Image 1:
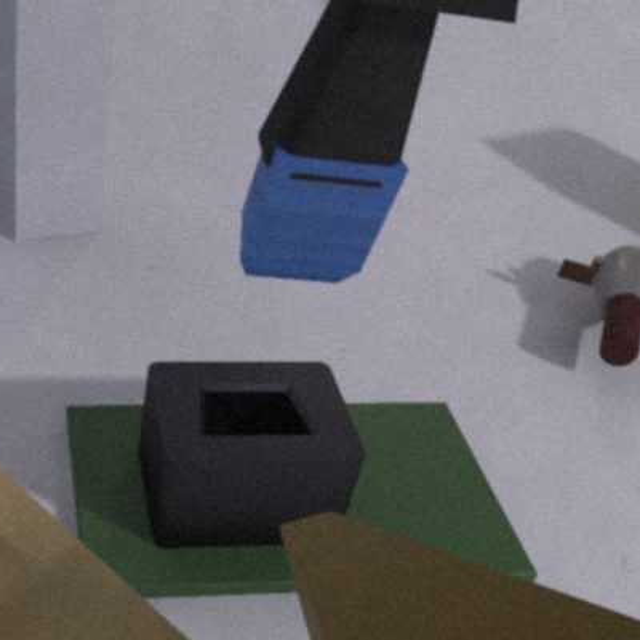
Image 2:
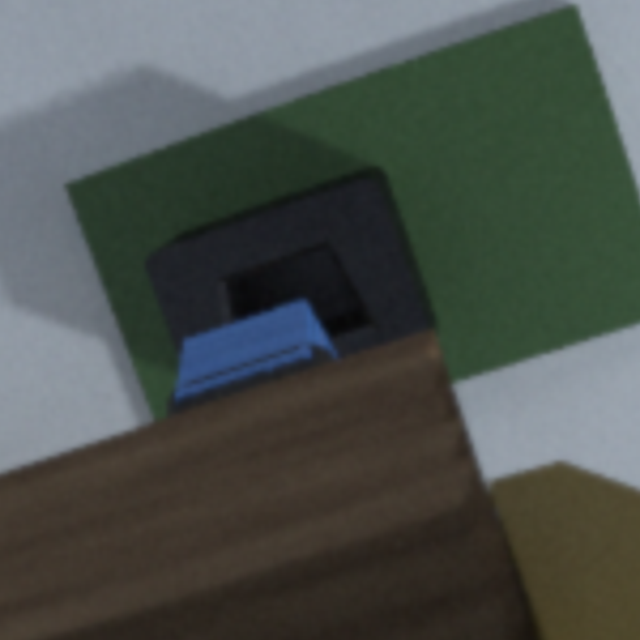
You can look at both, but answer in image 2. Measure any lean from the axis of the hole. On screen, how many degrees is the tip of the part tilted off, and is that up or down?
7°, up

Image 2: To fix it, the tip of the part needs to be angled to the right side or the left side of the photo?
It needs to be angled to the right side.

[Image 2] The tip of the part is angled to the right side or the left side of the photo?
It is angled to the left side.
